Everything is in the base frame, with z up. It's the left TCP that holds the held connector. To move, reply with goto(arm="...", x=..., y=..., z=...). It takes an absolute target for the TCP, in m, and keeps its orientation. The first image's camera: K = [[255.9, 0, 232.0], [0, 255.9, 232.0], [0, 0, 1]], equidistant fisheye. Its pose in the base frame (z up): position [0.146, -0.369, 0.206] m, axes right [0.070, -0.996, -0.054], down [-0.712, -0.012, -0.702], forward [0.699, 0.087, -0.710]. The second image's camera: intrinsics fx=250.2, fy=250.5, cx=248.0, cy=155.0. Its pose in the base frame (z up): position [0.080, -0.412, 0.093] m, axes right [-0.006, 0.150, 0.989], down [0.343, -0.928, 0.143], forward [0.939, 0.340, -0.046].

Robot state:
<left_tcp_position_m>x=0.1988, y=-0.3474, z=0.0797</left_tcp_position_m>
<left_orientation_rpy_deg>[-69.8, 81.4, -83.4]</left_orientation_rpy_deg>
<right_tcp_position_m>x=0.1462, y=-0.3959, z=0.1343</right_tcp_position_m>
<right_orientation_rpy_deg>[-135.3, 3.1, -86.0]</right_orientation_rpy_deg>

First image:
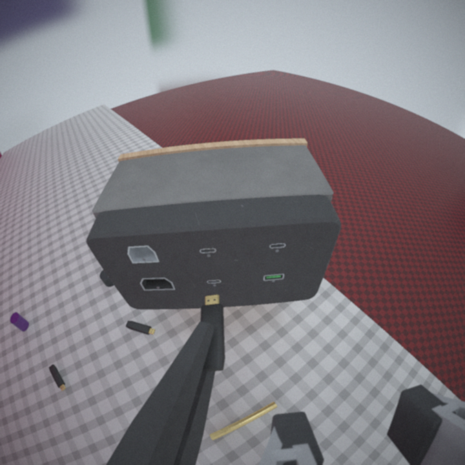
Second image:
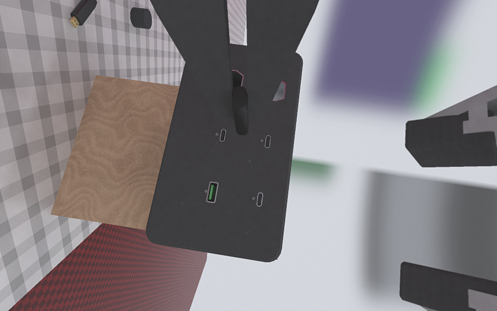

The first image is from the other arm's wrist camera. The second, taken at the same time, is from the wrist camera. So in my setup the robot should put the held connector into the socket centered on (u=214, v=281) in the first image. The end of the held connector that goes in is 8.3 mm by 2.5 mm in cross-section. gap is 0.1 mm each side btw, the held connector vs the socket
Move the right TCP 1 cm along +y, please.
goto(arm="right", x=0.1462, y=-0.3859, z=0.1343)
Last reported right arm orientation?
[-135.3, 3.1, -86.0]
